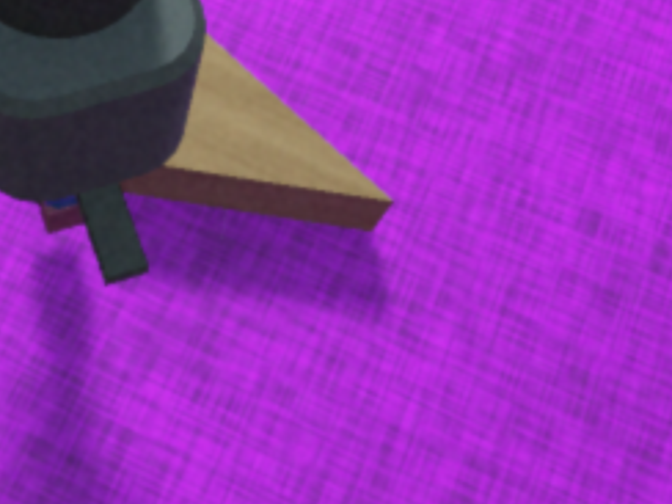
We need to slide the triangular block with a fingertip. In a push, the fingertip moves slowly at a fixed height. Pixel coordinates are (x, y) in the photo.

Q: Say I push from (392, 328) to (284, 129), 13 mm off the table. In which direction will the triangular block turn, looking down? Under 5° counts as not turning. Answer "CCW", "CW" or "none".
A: CCW
